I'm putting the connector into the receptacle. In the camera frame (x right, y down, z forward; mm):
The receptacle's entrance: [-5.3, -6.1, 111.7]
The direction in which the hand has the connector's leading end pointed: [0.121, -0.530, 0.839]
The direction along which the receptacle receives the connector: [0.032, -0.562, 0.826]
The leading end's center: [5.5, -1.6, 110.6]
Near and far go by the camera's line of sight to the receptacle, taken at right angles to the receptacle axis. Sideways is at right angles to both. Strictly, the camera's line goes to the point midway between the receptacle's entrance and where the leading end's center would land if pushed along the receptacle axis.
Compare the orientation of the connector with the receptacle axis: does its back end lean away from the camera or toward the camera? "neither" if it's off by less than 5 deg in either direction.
neither
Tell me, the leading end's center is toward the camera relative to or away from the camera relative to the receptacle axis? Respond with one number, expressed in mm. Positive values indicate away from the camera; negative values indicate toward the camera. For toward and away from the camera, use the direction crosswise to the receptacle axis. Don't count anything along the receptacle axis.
3
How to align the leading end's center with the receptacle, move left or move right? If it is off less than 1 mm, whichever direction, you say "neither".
left
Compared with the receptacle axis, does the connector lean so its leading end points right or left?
right
